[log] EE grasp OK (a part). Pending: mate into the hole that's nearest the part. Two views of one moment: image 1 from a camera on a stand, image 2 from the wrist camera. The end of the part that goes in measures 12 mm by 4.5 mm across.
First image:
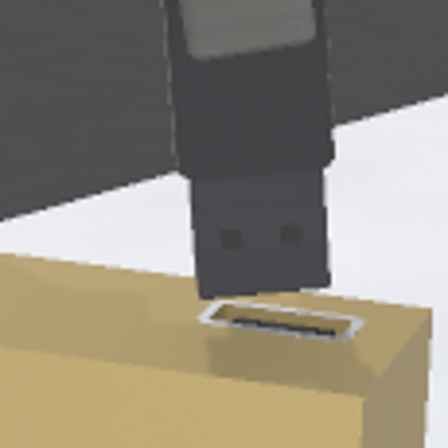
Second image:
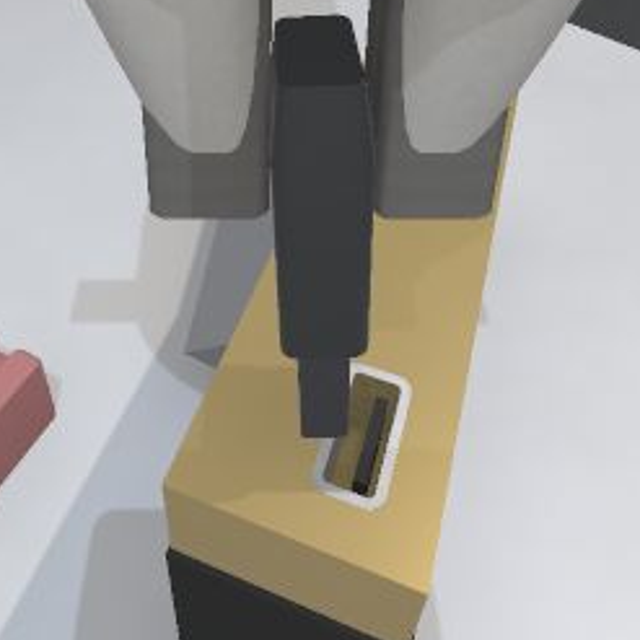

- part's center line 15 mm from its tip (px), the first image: (252, 130)
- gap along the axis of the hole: 4.8 mm
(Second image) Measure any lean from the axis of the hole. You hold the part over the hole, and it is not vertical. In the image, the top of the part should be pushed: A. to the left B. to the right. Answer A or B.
B
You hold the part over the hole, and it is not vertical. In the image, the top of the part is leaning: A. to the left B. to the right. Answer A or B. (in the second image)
A
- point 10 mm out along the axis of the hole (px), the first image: (286, 217)
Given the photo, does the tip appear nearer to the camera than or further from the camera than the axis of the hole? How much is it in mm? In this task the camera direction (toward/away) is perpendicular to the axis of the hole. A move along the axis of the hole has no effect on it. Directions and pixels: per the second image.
1.2 mm further
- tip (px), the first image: (263, 286)
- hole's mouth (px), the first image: (281, 320)
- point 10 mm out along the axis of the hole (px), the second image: (373, 376)
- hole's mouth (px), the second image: (363, 431)
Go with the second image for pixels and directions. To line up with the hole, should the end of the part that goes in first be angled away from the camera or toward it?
away
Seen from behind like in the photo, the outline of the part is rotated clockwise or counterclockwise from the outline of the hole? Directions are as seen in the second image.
counterclockwise
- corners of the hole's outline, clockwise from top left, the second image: (355, 370), (402, 386), (373, 500), (321, 480)
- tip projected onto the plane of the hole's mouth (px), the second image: (318, 410)
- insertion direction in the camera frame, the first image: [-0.06, 0.96, 0.27]
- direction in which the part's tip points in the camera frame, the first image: [0.04, 0.94, 0.34]
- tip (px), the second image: (320, 385)
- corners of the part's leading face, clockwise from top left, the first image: (195, 283), (326, 271), (331, 289), (198, 301)
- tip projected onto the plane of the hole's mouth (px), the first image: (261, 336)
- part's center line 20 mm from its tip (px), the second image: (318, 236)
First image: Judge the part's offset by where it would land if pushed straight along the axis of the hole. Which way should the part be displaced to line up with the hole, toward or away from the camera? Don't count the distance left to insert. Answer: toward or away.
away
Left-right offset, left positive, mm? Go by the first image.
1.8 mm
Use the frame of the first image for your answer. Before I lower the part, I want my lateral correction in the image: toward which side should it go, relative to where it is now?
The right.
